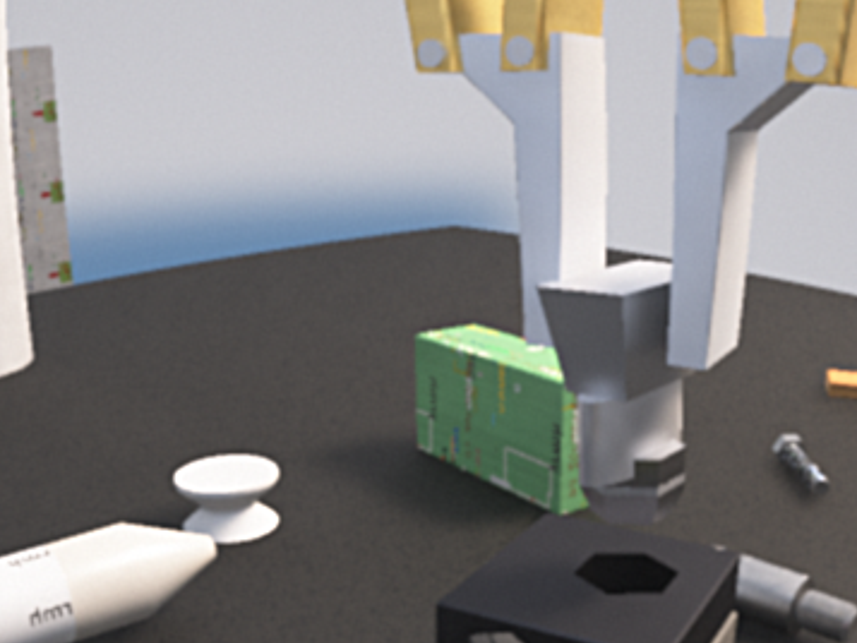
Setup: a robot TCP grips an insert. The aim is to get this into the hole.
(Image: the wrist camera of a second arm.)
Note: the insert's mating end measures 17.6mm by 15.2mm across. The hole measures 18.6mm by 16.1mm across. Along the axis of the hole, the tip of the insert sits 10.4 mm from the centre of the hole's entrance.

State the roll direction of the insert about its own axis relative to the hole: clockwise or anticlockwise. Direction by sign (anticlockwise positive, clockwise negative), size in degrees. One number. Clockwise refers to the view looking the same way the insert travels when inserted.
-11
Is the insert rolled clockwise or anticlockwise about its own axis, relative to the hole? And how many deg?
clockwise, 11 degrees
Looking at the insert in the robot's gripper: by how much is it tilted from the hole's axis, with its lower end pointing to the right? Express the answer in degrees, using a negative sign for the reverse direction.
2
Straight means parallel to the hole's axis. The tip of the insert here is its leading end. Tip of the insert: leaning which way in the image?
Right
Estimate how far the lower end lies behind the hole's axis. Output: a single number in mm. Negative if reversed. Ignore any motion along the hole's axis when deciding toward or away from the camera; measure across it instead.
2.1
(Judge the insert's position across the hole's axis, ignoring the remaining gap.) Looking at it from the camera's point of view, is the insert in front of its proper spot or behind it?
behind
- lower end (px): [631, 511]
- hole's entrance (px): [626, 572]
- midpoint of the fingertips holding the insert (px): [633, 343]
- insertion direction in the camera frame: [0.04, 0.90, 0.43]
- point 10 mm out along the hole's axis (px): [630, 518]
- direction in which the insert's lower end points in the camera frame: [0.08, 0.91, 0.41]
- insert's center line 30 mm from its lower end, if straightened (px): [640, 336]
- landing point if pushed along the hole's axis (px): [627, 567]
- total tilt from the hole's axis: 2 degrees
